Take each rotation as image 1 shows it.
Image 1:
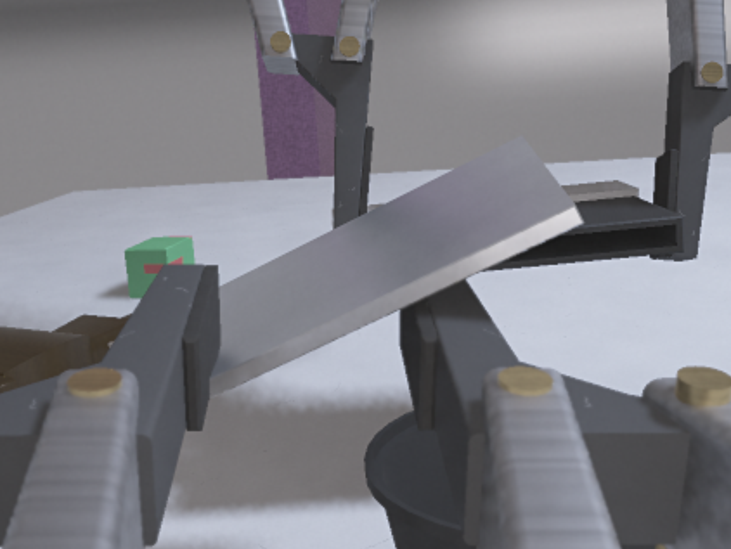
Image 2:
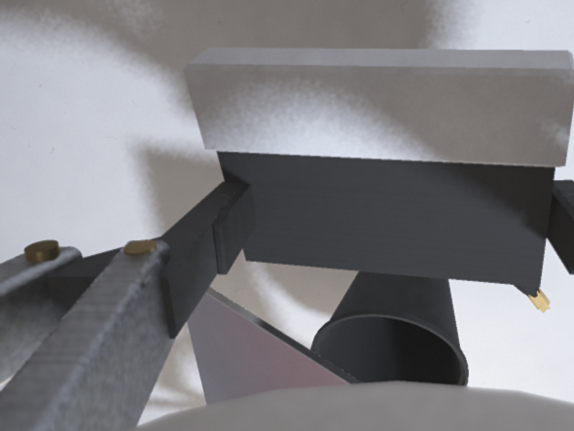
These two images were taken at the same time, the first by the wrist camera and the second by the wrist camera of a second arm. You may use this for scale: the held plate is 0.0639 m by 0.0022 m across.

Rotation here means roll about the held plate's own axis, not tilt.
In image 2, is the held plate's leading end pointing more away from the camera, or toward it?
Toward
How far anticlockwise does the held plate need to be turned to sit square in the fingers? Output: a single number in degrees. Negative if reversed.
-28
